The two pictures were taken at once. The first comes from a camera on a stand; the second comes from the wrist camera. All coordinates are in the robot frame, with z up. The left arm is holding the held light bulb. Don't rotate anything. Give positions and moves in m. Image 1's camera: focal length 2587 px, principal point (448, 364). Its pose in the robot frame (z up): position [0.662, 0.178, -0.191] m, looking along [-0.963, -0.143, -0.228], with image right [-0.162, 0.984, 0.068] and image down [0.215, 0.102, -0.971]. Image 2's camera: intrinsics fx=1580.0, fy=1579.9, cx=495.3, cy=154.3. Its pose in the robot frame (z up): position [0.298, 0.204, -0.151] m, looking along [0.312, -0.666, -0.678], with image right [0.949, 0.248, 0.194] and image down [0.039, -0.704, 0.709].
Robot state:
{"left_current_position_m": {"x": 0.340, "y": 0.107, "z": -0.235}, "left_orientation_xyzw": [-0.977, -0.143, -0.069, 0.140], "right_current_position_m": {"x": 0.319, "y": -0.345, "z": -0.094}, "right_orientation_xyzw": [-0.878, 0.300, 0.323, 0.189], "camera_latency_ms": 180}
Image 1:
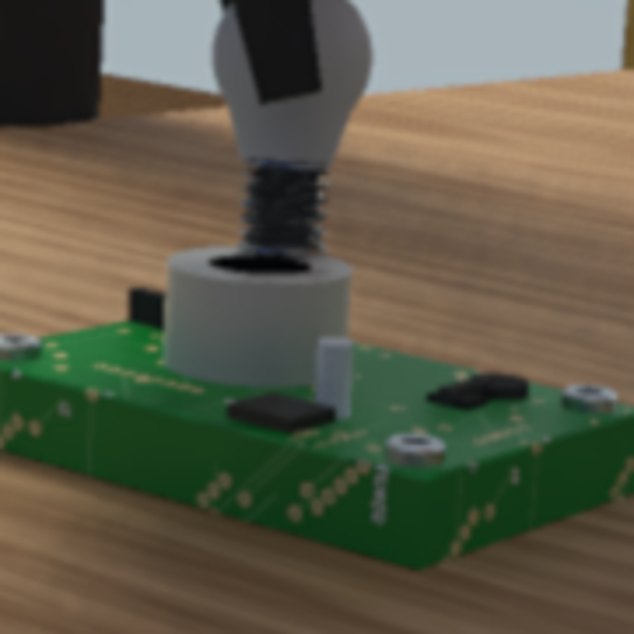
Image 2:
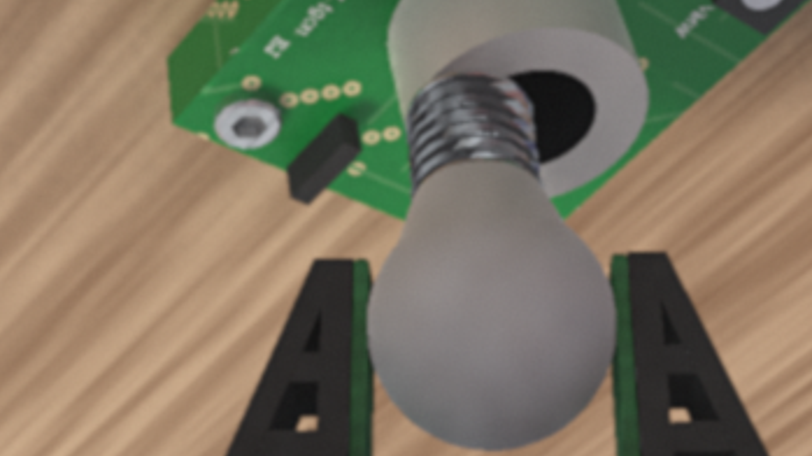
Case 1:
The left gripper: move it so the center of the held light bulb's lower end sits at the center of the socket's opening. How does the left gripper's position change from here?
{"x": 0.007, "y": -0.001, "z": -0.001}
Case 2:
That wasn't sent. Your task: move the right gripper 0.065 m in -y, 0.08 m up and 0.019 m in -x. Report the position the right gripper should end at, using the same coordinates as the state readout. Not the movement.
{"x": 0.300, "y": -0.410, "z": -0.014}
